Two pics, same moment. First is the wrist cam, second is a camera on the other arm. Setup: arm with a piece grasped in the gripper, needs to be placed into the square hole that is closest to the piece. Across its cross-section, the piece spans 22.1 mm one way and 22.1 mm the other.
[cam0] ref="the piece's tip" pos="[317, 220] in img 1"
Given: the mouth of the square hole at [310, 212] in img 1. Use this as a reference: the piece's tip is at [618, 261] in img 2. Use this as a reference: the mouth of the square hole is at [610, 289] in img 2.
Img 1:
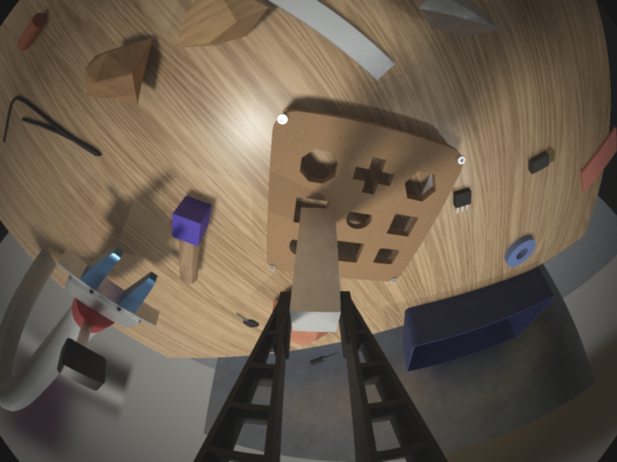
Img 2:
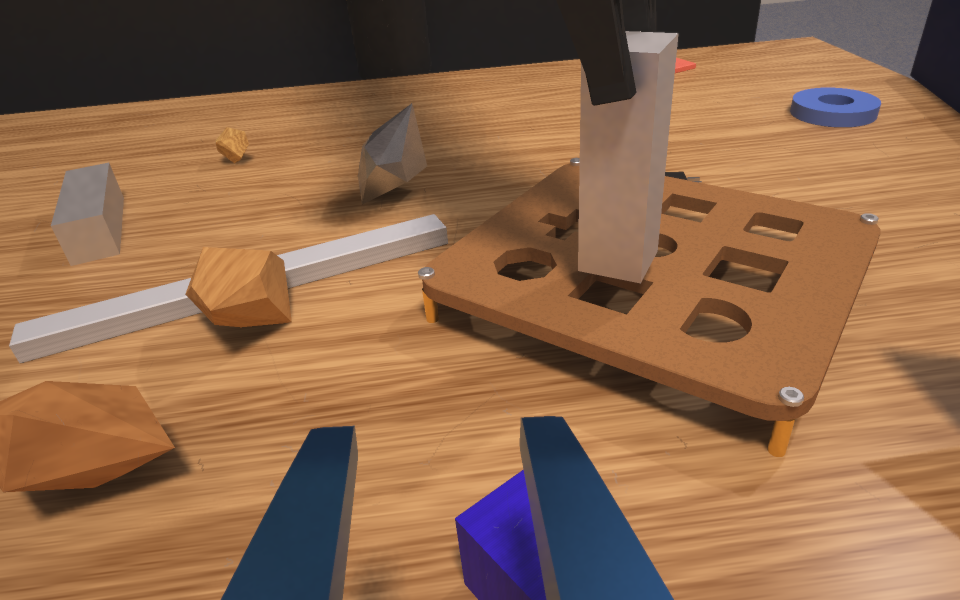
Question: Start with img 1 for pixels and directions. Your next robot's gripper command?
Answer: Twist the piece 8.3 degrees clockwise, as seen from its back end. Shift the piece 5.2 mm left and 0.6 mm closer to the camera. Then guide it straight in.
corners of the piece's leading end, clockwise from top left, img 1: [301, 207], [334, 208], [332, 233], [302, 232]
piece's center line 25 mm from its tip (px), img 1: [317, 247]
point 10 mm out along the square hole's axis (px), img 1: [310, 221]
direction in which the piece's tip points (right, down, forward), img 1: [0.05, -0.67, 0.74]
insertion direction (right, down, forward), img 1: [0.04, -0.67, 0.74]
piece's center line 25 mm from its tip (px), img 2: [622, 196]
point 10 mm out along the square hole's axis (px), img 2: [612, 265]
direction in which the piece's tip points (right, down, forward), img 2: [0.07, 0.82, 0.57]
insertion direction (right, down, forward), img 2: [0.07, 0.83, 0.56]
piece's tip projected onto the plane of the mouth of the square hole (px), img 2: [617, 281]
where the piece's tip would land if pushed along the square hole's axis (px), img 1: [317, 213]
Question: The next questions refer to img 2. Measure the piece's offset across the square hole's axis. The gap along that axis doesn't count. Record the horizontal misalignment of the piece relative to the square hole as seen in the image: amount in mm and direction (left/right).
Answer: 2.1 mm right
